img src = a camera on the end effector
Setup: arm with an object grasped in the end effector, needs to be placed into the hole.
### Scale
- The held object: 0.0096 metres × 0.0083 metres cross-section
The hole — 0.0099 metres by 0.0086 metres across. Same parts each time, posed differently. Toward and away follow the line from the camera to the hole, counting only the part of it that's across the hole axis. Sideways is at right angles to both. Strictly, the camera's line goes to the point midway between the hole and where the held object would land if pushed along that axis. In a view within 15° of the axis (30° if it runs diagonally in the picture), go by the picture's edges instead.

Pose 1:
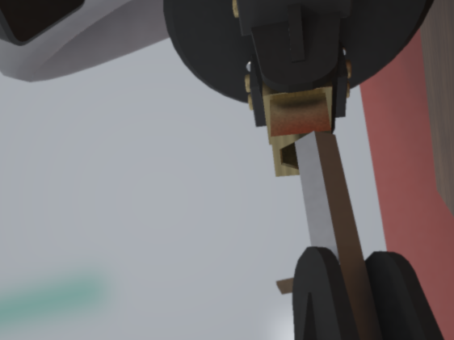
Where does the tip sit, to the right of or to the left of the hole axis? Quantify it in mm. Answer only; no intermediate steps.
3.2 mm right
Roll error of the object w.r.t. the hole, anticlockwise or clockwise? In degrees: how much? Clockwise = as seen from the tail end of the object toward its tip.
3° anticlockwise
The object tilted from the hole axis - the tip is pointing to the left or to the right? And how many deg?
3° left
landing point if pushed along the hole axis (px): (314, 139)
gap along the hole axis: 1.0 mm

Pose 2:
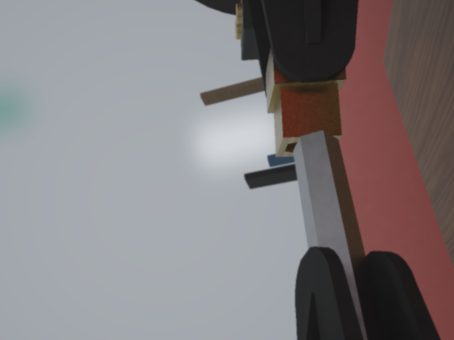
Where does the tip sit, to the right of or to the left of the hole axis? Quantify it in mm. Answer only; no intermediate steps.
1.9 mm right
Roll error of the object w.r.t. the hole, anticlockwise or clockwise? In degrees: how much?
10° clockwise
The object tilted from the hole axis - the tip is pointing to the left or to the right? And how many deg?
5° left
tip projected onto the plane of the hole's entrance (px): (314, 136)
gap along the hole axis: 1.7 mm

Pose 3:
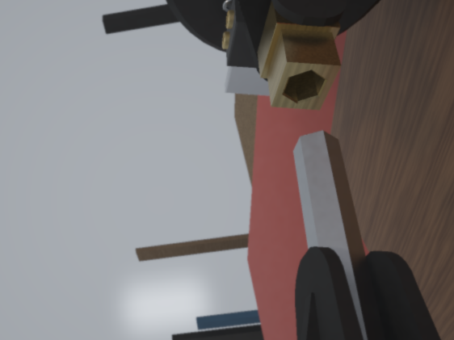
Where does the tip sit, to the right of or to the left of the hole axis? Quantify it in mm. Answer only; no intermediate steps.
0.0 mm
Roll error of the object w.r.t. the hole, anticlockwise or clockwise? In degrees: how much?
0°
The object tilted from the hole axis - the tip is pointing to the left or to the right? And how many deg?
0°
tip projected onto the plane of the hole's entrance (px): (304, 87)
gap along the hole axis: 18.1 mm

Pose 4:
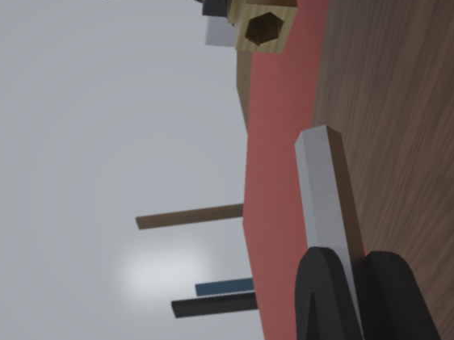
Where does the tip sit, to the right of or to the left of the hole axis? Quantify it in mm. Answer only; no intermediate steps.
8.6 mm right
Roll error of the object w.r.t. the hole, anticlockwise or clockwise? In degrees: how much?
0°
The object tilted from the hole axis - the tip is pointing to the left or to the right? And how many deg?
0°
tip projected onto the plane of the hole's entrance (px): (300, 31)
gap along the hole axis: 34.3 mm

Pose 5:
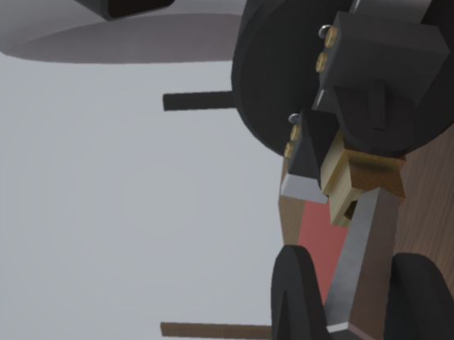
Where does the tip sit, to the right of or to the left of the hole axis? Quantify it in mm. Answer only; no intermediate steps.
3.0 mm right
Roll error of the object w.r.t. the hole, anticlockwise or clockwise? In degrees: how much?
20° anticlockwise
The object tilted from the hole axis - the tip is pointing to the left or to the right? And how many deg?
8° right
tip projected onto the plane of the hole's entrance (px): (377, 194)
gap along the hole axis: 3.4 mm

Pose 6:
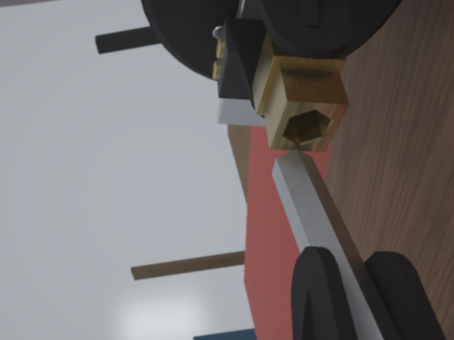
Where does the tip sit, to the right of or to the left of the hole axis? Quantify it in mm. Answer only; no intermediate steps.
4.9 mm left
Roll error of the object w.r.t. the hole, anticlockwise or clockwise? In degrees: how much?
2° anticlockwise
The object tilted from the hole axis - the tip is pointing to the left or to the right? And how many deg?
8° left
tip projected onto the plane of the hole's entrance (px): (290, 161)
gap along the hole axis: 0.9 mm

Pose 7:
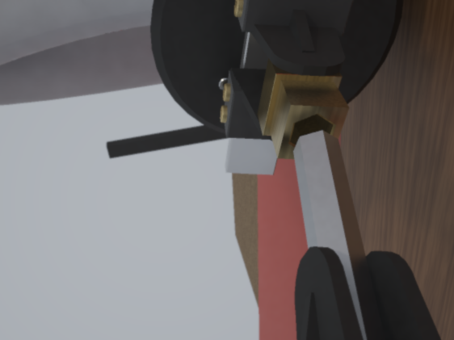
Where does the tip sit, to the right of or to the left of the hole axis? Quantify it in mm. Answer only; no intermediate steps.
0.1 mm left
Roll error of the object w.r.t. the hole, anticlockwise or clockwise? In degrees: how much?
0°
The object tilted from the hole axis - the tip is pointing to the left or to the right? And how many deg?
8° right
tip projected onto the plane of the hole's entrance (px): (311, 134)
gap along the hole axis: 3.6 mm

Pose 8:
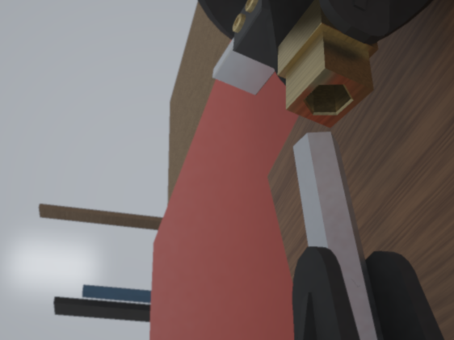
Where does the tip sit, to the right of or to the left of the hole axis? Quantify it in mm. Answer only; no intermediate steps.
3.1 mm left
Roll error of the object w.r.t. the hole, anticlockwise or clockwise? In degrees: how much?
2° clockwise
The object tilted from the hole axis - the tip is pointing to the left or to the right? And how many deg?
6° left
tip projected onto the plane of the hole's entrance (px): (313, 108)
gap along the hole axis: 10.7 mm
